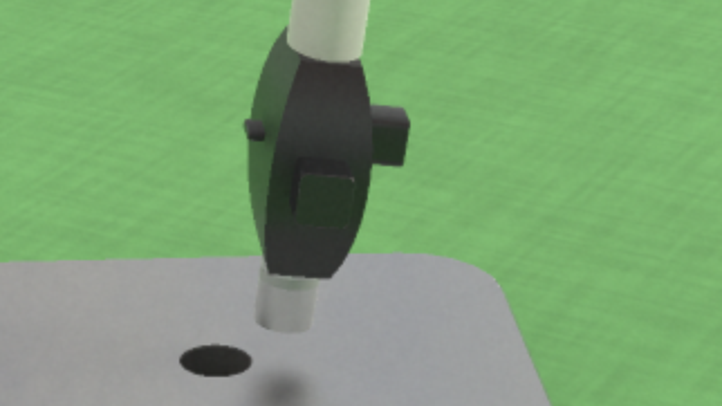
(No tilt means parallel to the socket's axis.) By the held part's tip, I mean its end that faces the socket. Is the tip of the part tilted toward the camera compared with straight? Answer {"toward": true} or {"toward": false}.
{"toward": true}
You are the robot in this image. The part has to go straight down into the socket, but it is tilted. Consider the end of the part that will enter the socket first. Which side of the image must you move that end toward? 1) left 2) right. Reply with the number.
2
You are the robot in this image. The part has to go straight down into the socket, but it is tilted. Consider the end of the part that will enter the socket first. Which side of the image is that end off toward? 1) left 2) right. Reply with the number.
1
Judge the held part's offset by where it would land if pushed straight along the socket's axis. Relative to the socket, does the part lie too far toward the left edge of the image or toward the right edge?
It lies too far toward the right edge.
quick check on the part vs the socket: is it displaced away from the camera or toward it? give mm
away from the camera, 1.2 mm
